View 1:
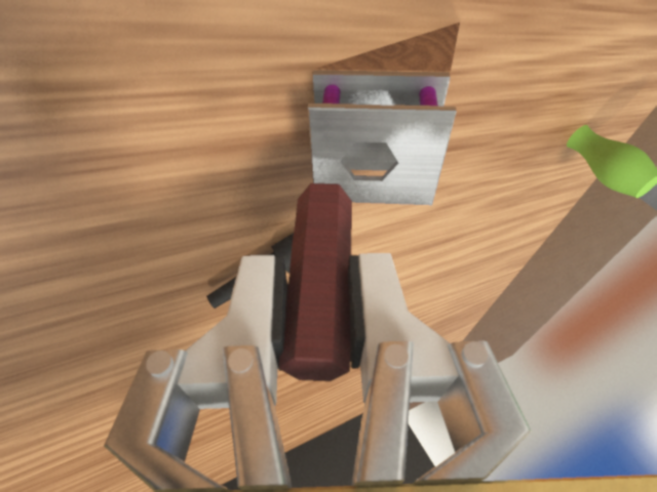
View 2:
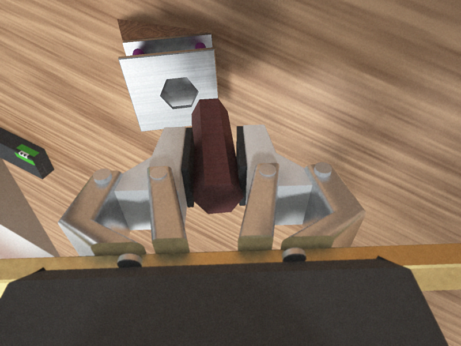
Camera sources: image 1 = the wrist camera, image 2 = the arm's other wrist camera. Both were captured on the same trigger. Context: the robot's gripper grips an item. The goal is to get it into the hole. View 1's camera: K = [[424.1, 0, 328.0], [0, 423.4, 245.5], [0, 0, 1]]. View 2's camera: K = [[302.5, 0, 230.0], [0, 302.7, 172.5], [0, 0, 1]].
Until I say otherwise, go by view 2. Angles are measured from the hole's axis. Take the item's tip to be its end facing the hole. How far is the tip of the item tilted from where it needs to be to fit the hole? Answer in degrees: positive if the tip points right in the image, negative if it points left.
+2°
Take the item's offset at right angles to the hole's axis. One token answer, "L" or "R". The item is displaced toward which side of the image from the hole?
R
